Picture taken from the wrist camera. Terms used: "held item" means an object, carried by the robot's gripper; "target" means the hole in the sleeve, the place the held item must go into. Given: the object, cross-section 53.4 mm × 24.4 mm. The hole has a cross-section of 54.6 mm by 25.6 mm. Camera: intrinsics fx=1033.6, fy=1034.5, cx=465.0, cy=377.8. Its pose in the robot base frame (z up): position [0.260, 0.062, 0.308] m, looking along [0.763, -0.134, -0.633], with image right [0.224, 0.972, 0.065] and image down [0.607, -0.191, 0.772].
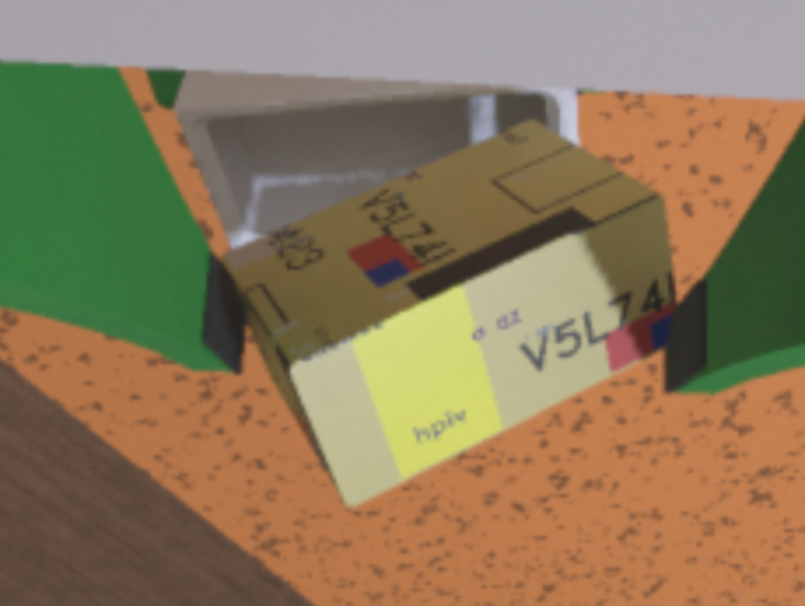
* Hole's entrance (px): (384, 176)
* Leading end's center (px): (404, 252)
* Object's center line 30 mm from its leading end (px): (489, 337)
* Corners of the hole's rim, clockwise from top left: (200, 127), (545, 99), (554, 222), (246, 243)
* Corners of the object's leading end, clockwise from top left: (216, 255), (536, 116), (563, 250), (274, 386)
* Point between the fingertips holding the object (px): (455, 346)
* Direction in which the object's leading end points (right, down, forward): [-0.43, -0.47, 0.77]
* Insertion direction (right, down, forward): [0.03, -0.79, 0.62]
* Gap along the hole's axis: 16.0 mm
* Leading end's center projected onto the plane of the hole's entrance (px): (410, 183)
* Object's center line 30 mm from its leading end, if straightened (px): (389, 406)

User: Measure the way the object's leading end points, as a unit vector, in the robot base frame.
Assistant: [0.21, -0.43, -0.88]

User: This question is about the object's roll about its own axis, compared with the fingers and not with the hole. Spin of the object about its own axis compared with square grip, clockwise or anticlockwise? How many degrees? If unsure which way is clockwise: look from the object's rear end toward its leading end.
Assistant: Anticlockwise, 17.4°

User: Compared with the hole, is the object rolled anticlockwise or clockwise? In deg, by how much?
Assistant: Anticlockwise, 3.2°

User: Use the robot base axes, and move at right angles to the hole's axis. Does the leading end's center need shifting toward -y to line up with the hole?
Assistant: Yes

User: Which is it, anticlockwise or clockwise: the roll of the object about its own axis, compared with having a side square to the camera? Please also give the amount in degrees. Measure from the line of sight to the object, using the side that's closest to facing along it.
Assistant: Clockwise, 24.4°

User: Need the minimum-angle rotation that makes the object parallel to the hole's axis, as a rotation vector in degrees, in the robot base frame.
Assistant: [31, 13, 1]

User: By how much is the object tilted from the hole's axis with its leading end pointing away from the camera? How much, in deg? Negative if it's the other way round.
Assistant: 24.1

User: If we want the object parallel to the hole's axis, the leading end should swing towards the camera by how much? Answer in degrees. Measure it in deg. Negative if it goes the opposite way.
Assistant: 24.1

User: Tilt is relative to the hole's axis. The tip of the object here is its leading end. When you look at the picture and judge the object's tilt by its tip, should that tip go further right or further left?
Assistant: The tip should go further right.

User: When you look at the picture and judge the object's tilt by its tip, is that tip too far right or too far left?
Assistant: The tip is too far left.

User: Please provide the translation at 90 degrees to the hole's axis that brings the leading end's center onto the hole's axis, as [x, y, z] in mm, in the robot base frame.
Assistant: [-2.4, -3.8, -0.4]
